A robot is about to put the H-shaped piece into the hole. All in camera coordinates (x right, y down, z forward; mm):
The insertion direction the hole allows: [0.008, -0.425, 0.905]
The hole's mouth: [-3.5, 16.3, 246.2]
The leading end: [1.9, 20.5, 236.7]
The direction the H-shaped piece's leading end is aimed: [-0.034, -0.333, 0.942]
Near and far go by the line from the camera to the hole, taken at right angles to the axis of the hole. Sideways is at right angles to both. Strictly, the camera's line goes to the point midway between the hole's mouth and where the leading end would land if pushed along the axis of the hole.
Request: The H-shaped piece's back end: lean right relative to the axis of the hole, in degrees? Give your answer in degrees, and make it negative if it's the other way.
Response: 2
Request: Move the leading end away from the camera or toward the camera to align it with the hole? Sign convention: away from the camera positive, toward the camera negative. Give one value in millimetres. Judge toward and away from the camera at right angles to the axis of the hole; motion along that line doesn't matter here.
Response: 0
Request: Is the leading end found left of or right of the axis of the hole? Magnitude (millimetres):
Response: Right, 5 mm
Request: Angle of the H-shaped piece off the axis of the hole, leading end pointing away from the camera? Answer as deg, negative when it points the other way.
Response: 6
